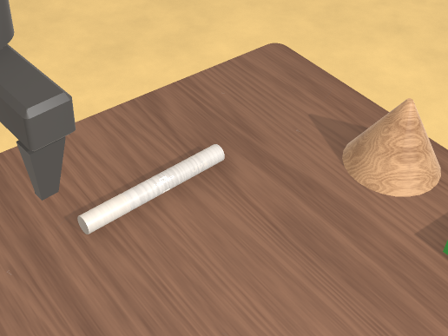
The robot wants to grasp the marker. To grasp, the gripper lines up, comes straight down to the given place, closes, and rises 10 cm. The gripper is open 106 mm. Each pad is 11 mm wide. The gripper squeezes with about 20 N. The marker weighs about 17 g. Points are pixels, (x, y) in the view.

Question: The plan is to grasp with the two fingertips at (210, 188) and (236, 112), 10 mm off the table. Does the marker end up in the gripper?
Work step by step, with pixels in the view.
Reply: Way in: clear.
The fingers overlap it by 6 mm from their tips.
They only catch its edge, so the first finger pushes it aside.
Answer: No
